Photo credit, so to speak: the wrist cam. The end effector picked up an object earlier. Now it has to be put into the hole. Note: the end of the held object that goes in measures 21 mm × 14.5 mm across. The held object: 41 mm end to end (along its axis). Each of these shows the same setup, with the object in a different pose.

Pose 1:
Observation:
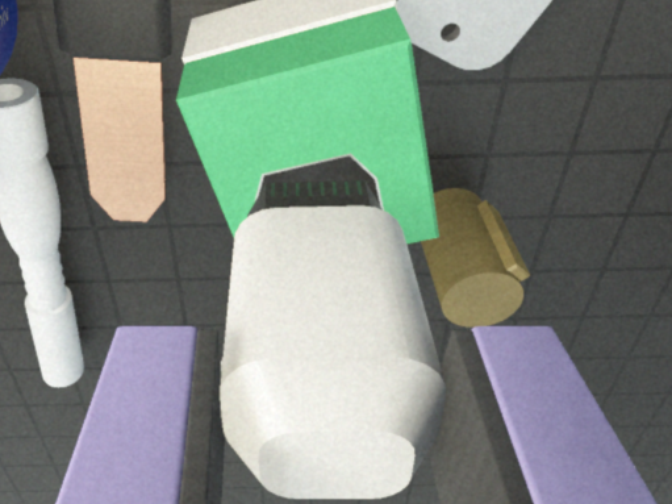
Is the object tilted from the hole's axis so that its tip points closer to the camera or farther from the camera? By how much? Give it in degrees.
farther, 3°
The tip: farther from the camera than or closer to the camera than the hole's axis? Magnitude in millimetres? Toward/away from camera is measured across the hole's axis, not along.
closer, 5.9 mm
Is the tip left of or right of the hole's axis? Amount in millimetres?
left, 0.6 mm
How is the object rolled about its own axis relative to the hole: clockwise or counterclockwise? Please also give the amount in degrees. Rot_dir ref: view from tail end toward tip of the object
clockwise, 13°
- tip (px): [315, 219]
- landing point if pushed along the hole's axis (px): [309, 172]
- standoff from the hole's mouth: 12.5 mm

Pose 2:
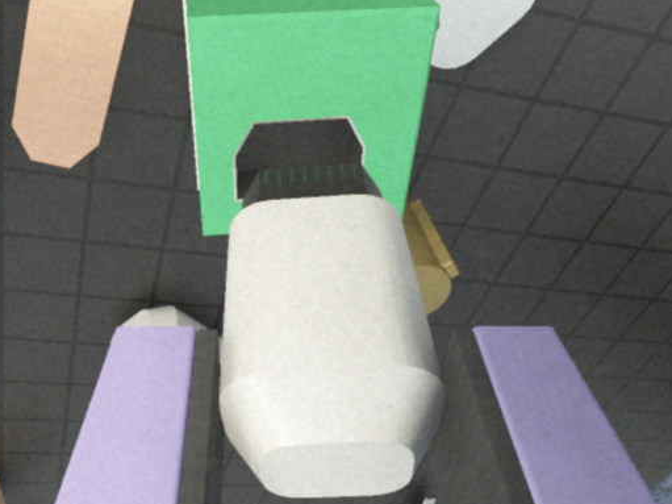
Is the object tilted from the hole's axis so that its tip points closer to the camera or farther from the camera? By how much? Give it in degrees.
closer, 1°
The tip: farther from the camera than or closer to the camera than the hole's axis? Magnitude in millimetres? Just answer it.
0.0 mm
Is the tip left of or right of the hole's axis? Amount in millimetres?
left, 0.1 mm
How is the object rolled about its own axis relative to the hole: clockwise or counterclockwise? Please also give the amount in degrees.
counterclockwise, 5°
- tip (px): [311, 202]
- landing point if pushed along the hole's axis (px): [299, 159]
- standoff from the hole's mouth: 11.7 mm

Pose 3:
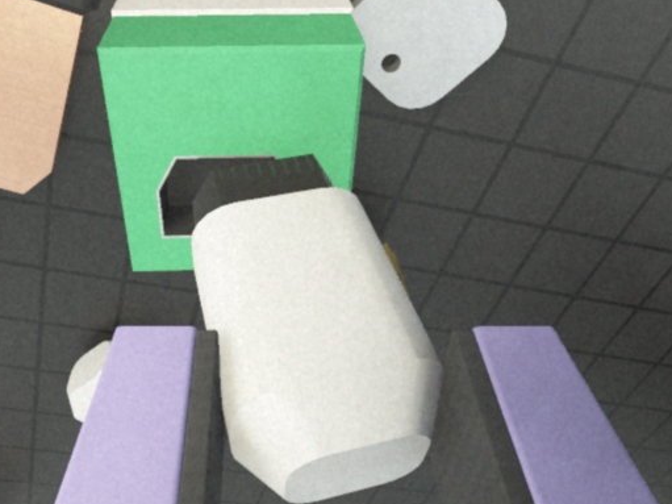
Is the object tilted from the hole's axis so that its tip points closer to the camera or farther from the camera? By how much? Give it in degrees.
closer, 10°
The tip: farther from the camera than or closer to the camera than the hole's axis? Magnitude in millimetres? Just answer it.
closer, 4.2 mm
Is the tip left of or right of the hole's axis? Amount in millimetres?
right, 5.5 mm
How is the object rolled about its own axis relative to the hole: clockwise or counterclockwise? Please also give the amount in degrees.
counterclockwise, 1°
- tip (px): [262, 196]
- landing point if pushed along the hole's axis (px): [260, 175]
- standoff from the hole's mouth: 5.9 mm

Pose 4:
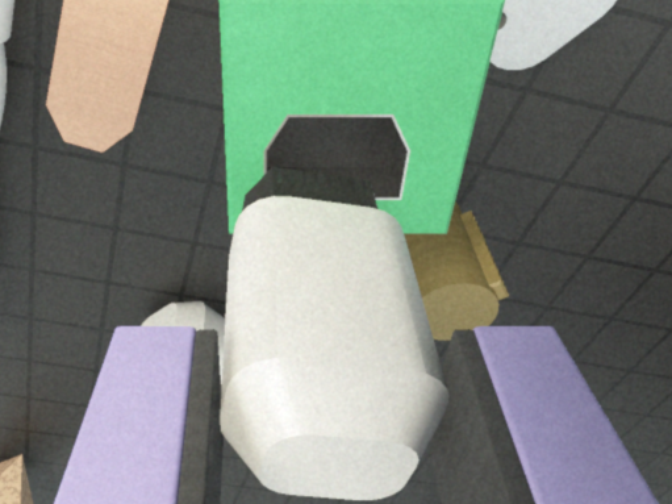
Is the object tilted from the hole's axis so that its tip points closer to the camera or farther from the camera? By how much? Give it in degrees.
0°
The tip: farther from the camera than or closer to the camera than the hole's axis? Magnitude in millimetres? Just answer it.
farther, 5.4 mm
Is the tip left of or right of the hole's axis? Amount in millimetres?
left, 4.9 mm
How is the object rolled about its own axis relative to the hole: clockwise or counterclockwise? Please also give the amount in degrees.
clockwise, 10°
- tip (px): [310, 210]
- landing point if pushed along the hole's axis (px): [308, 190]
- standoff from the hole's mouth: 4.8 mm

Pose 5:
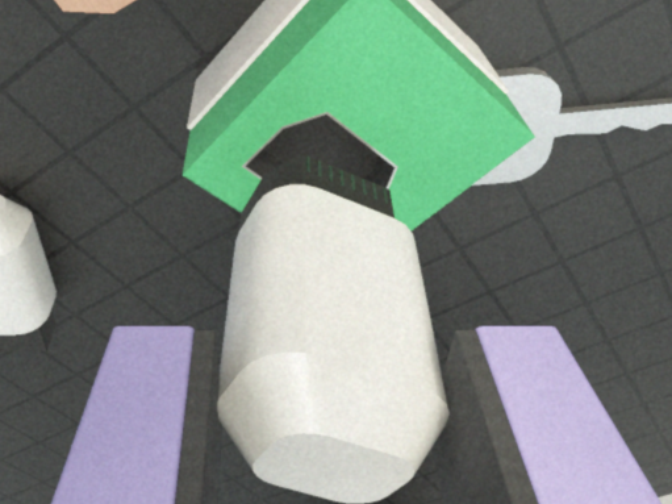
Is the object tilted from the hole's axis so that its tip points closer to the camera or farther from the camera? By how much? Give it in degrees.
closer, 2°
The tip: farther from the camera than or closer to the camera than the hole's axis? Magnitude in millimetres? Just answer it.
farther, 1.4 mm
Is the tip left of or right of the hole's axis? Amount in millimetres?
left, 1.4 mm
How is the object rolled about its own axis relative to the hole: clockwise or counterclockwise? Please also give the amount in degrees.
counterclockwise, 16°
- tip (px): [322, 204]
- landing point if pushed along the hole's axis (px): [319, 180]
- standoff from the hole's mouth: 6.1 mm

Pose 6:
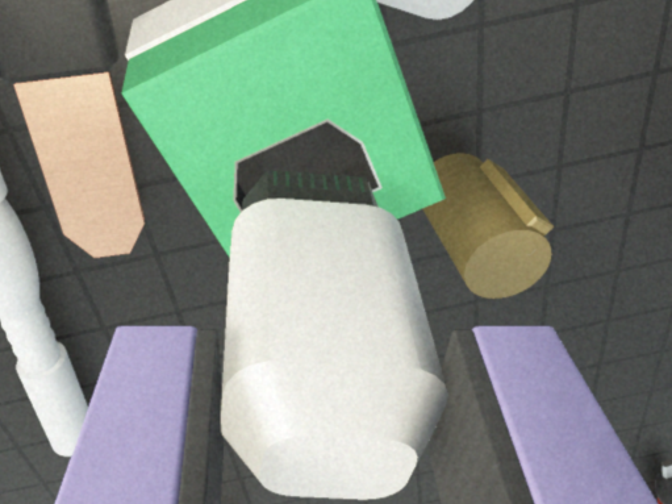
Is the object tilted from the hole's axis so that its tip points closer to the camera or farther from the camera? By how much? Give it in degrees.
closer, 2°
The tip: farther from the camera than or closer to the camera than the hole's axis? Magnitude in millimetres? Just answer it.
farther, 2.8 mm
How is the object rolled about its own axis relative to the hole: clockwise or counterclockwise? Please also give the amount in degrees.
clockwise, 30°
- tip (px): [310, 210]
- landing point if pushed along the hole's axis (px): [304, 193]
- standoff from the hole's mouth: 4.9 mm

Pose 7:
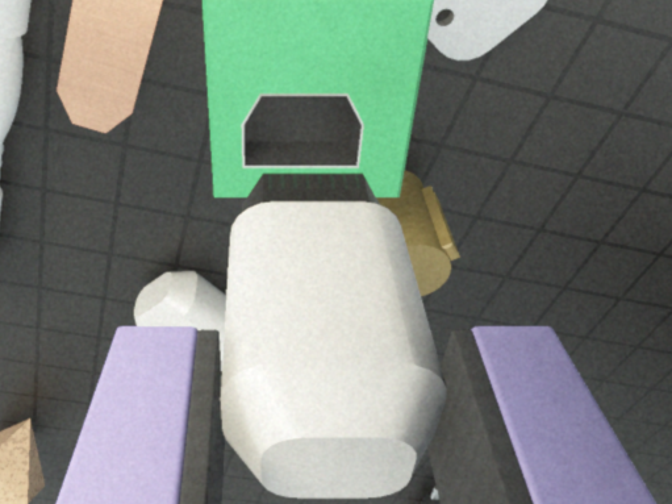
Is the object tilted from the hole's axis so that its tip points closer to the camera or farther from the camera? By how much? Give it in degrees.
0°
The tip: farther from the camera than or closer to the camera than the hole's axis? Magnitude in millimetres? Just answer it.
0.0 mm
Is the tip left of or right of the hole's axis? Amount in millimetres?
0.0 mm
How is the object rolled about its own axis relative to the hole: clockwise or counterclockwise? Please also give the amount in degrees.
0°
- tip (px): [310, 210]
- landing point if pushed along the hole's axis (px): [302, 132]
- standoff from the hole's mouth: 22.7 mm

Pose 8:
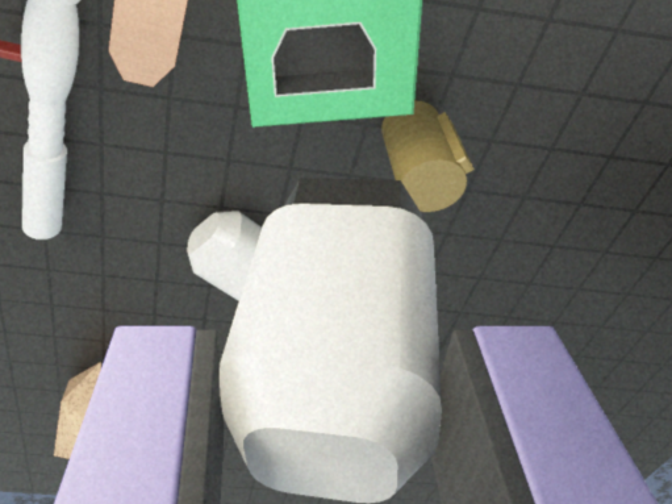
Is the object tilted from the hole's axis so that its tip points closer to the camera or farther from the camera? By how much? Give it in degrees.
farther, 5°
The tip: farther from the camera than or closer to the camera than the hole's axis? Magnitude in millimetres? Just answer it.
farther, 2.1 mm
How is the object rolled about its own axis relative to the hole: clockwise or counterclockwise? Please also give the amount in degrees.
counterclockwise, 1°
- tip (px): [350, 217]
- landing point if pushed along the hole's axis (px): [324, 69]
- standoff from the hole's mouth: 48.4 mm
